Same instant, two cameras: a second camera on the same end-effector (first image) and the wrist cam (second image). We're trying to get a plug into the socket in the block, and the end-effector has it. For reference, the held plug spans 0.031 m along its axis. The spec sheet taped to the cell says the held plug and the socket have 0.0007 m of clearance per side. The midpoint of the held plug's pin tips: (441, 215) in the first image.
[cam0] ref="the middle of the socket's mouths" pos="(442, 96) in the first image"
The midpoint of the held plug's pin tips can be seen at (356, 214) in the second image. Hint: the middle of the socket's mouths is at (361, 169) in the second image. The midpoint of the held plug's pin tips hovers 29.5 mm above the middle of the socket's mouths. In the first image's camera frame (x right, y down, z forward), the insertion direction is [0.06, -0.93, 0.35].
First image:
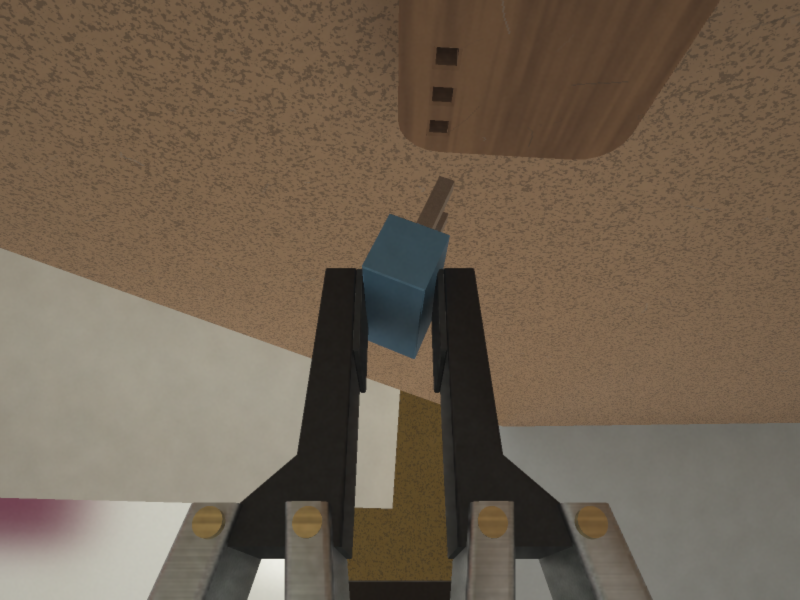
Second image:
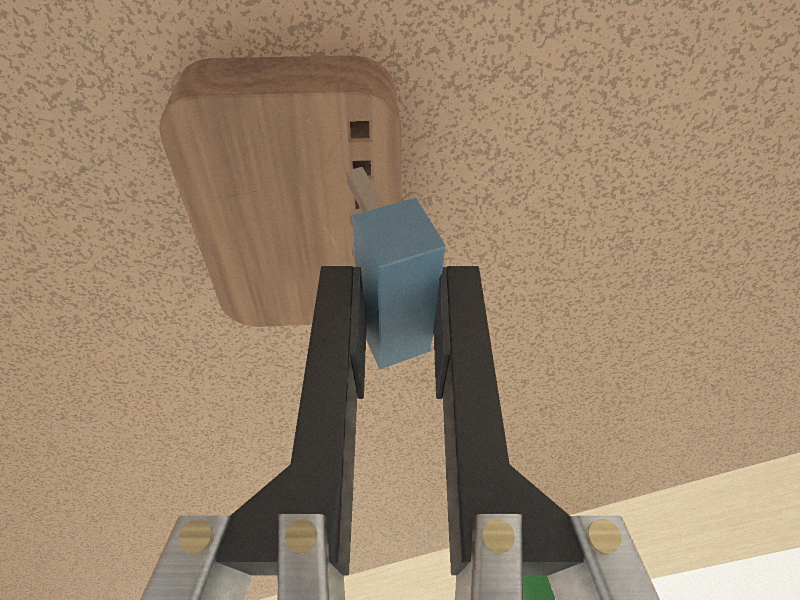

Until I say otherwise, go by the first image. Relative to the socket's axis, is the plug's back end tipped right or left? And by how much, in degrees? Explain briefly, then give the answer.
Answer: Leading end at (441, 215)
30 mm back along its center line: (392, 317)
If it were straight, that would be at (436, 332)
The difference has a component of 43.5 px left
At about 4.48 px/mm, that's 43.5 / 4.48 = 9.7 mm
Its back end leans asin(9.7 / 30) = 19° that way, so its leading end points right
Answer: 19° left
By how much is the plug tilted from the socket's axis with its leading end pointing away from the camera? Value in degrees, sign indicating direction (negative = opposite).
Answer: 8
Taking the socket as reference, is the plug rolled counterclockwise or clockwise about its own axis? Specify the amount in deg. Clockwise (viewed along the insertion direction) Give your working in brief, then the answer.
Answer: Across its leading end, its midline runs from (434, 213) to (447, 217)
Matched to the socket, that would run from (434, 213) to (447, 217)
So it's rolled about 0°
Answer: 0°
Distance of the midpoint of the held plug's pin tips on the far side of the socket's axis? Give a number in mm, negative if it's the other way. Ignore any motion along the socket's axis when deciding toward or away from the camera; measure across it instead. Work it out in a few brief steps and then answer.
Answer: The first image: leading end at (441, 215), socket at (442, 96)
The second image: leading end at (356, 214), socket at (361, 169)
Let g be the gap along the axis, d the offset away from the first image's camera, and s the offset to the right in the first image
s ≈ 0.9 mm
In the first image it looks 27.1 mm out along the axis: 0.74 g + 0.68 d = 27.1
In the second image it looks 10.2 mm out along the axis: 0.57 g - 0.82 d + 0.06 s = 10.2
Solving: g = 29.3 mm, d = 8.0 mm
Answer: 8.0
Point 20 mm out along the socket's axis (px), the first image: (439, 163)
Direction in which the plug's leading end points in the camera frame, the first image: [0.39, -0.82, 0.42]
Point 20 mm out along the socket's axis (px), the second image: (363, 215)
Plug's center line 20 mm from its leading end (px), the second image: (389, 277)
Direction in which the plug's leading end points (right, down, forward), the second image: [-0.39, -0.75, 0.53]
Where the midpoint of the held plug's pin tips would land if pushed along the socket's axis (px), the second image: (355, 145)
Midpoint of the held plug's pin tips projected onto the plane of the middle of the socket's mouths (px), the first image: (444, 118)
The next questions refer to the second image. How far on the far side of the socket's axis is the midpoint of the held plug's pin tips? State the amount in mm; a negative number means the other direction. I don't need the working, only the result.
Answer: -7.8
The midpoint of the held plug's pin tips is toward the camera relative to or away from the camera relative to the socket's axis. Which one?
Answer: Toward
